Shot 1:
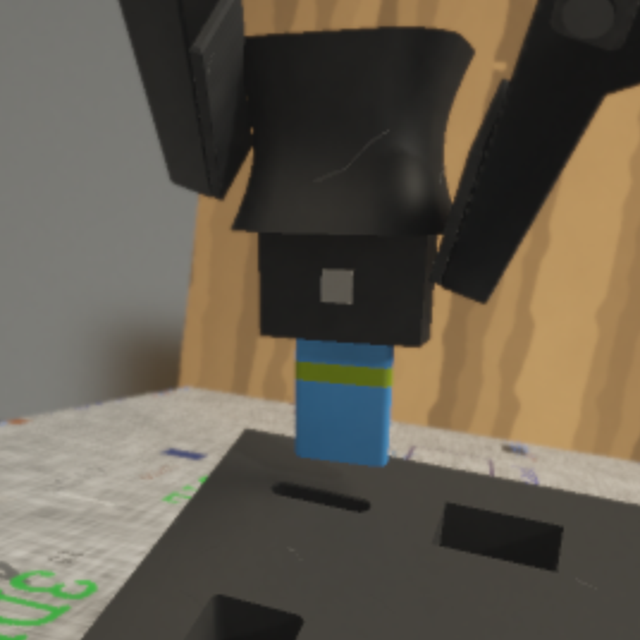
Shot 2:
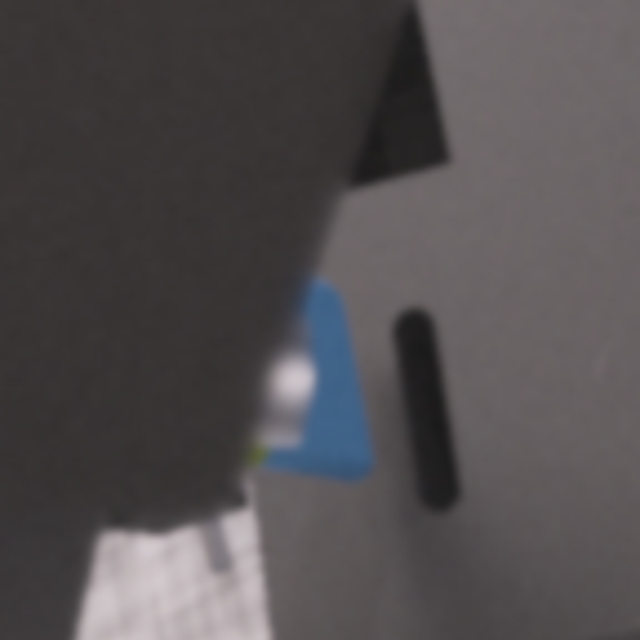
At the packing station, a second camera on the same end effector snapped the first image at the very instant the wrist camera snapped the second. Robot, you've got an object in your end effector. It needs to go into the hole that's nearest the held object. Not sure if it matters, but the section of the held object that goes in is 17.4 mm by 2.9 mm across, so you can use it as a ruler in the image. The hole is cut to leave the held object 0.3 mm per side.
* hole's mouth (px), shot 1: (320, 496)
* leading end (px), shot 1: (340, 459)
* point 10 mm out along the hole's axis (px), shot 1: (321, 450)
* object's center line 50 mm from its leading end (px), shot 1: (350, 157)
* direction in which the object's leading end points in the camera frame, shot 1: [-0.01, 0.94, 0.35]
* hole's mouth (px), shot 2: (426, 409)
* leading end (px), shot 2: (345, 383)
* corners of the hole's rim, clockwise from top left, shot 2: (392, 317), (429, 308), (461, 504), (422, 512)
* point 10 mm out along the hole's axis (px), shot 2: (385, 375)
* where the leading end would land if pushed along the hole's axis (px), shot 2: (367, 400)
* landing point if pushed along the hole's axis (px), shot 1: (339, 483)
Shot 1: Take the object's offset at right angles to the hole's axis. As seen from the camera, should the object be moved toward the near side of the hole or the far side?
near
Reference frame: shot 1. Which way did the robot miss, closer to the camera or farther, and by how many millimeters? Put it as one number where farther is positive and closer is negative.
+4 mm
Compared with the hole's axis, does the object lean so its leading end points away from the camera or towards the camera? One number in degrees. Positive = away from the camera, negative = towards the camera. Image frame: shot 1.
-16
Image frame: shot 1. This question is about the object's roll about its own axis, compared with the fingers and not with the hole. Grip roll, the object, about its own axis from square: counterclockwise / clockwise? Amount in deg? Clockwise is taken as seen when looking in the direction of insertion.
clockwise, 5°
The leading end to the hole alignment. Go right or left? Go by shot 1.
left
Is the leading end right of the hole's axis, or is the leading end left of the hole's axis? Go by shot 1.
right
